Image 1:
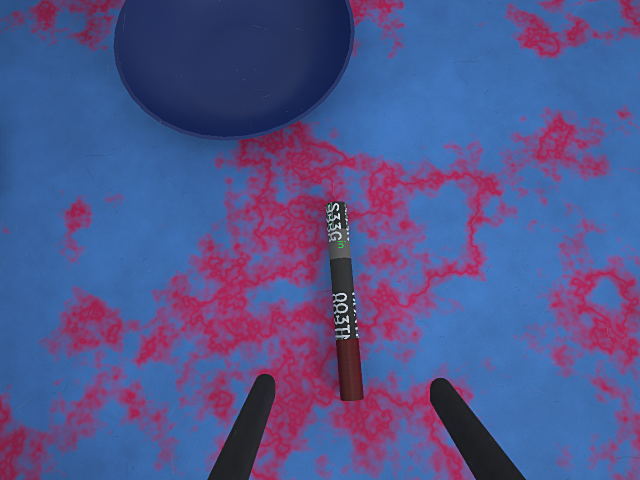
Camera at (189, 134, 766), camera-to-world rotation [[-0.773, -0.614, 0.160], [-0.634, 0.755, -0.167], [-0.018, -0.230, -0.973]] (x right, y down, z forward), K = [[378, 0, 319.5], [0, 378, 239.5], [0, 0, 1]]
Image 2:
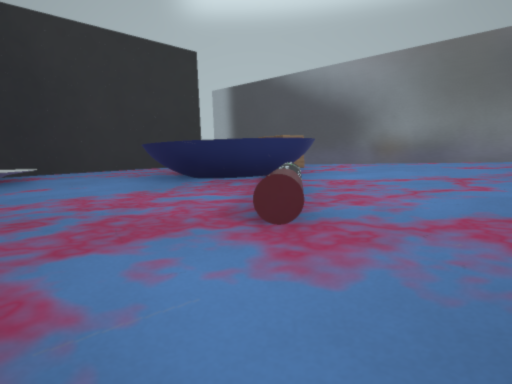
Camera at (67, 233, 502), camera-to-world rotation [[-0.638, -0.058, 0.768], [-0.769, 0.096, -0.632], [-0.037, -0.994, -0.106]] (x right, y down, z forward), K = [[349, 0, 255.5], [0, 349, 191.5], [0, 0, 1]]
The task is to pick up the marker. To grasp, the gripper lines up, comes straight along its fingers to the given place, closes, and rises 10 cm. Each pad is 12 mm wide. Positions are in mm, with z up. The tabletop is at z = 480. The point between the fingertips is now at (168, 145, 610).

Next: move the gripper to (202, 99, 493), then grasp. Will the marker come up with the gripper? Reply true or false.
false
